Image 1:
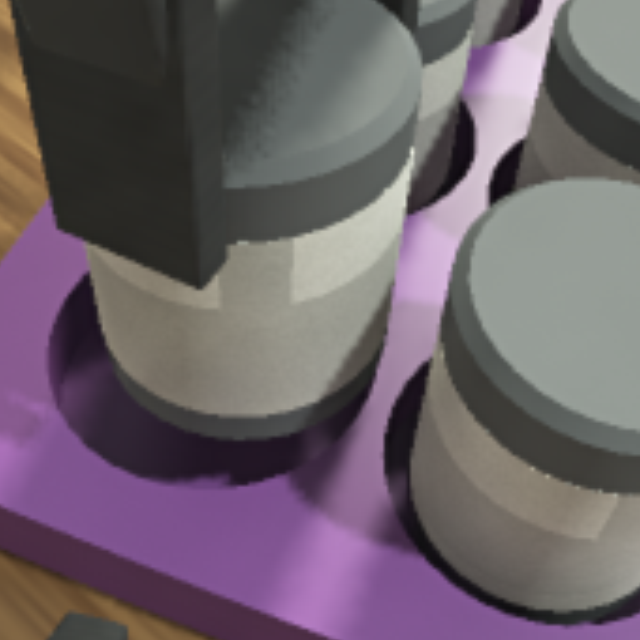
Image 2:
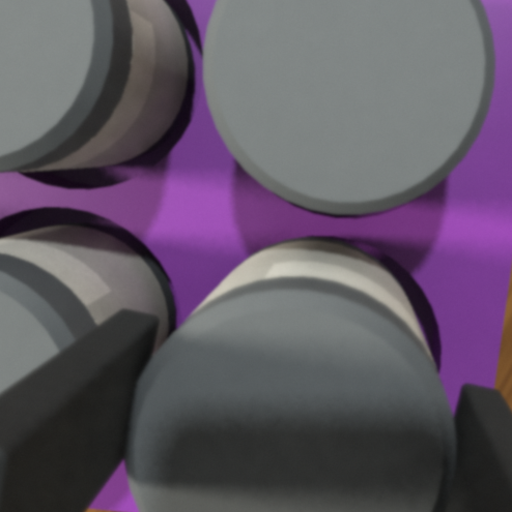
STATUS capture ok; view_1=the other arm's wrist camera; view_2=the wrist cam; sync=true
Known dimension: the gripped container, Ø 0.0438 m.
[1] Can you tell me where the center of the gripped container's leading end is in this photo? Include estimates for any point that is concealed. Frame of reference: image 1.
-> (245, 327)
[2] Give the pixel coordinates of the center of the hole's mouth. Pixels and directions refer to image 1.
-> (211, 343)
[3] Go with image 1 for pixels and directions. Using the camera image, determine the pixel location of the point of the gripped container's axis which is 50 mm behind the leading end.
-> (239, 73)
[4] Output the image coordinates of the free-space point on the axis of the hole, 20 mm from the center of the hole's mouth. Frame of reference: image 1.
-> (205, 259)
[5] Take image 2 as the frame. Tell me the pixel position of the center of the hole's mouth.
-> (320, 354)
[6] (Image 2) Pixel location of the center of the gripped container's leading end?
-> (312, 337)
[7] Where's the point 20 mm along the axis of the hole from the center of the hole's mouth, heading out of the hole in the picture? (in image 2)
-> (316, 388)
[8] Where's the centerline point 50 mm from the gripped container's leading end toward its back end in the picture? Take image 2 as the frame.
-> (291, 445)
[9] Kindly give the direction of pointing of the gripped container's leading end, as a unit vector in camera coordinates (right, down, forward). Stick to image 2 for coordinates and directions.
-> [-0.01, -0.12, 0.99]
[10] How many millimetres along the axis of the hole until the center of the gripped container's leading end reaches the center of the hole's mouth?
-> 4.0 mm
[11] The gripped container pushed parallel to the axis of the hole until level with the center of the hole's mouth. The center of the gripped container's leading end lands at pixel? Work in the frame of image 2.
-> (313, 331)
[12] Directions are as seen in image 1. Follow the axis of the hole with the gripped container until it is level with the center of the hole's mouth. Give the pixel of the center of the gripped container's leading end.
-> (246, 342)
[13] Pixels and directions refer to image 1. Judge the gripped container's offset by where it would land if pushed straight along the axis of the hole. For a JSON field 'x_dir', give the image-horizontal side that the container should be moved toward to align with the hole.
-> left
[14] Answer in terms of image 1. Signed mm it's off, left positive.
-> -5.5 mm
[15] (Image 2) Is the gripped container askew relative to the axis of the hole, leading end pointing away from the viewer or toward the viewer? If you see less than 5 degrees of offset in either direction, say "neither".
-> neither
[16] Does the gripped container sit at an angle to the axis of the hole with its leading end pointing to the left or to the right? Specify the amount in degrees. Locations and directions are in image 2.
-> 0 degrees
